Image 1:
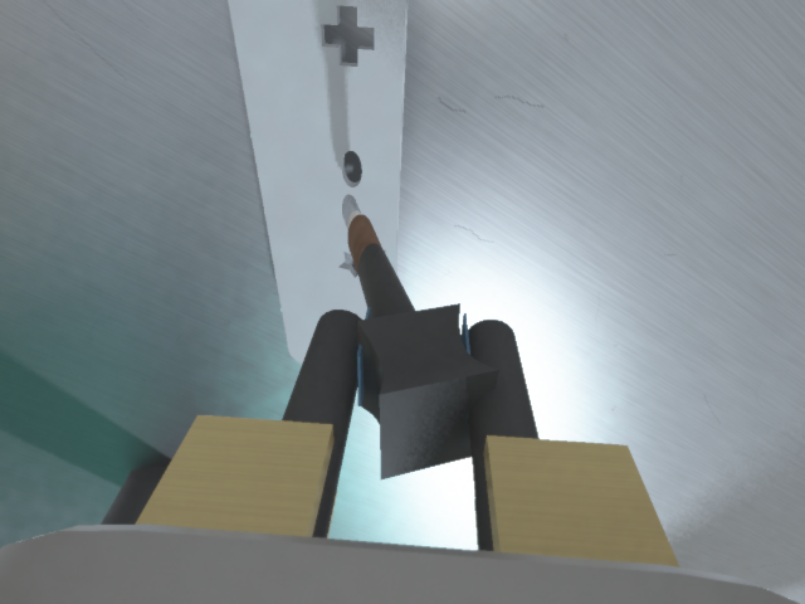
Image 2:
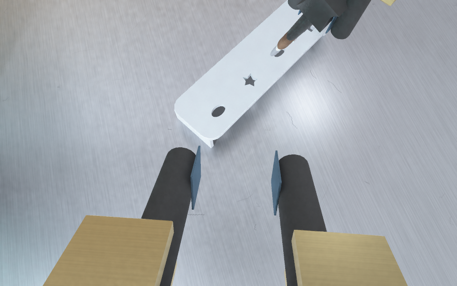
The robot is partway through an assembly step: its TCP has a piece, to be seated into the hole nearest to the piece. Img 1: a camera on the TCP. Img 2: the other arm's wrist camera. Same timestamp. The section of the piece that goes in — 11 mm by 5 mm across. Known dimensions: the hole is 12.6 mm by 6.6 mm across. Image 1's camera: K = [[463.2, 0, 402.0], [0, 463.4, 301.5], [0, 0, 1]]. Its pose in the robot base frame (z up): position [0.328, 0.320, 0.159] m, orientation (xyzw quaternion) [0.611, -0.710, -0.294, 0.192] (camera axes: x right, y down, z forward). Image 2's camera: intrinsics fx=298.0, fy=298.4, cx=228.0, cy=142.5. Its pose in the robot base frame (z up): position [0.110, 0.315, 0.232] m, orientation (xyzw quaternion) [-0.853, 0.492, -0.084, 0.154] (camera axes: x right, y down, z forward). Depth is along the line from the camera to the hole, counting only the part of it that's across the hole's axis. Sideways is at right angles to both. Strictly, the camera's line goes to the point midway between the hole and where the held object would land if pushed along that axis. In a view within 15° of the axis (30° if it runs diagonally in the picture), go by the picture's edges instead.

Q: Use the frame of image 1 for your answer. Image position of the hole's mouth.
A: (351, 169)

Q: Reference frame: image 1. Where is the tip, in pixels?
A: (348, 206)

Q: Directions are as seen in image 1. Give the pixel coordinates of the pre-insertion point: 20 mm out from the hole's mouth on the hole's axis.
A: (340, 199)

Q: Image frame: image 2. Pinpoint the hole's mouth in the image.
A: (279, 51)

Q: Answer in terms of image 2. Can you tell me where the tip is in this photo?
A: (273, 52)

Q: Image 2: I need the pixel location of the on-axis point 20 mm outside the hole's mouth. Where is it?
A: (283, 35)

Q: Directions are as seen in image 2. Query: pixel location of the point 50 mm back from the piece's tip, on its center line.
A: (305, 22)

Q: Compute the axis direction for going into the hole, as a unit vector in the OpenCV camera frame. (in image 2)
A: [0.01, 0.35, 0.94]

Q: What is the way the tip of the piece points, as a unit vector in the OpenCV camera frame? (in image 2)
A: [-0.27, 0.11, 0.96]

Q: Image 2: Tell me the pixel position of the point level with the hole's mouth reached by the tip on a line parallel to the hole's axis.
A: (272, 58)

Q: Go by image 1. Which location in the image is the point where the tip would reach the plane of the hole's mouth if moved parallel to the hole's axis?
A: (352, 194)

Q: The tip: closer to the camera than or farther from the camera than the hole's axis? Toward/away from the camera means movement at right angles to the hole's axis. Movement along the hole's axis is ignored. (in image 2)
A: closer

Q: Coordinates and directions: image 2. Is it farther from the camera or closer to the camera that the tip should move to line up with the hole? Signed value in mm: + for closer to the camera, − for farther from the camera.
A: -7.8

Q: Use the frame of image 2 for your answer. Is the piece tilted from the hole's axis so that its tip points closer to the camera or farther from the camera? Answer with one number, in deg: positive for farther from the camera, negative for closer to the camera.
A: +9

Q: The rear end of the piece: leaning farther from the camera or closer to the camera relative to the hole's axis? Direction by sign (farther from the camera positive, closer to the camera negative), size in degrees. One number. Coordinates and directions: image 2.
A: -9

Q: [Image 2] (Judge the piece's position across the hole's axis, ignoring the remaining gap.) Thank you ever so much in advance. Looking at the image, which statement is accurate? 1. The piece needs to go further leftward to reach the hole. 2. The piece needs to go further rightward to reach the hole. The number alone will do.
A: 2

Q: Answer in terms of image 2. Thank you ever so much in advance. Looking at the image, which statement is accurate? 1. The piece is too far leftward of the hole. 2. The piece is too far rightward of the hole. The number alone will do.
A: 1

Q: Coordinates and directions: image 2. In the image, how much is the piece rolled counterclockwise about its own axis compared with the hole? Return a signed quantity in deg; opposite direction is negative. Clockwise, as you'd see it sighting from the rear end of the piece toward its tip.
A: +1
